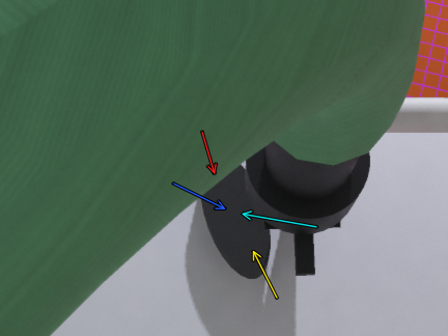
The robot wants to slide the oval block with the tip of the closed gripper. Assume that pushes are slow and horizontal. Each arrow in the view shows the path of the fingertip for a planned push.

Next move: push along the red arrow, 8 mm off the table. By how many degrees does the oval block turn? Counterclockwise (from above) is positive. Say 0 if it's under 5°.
0
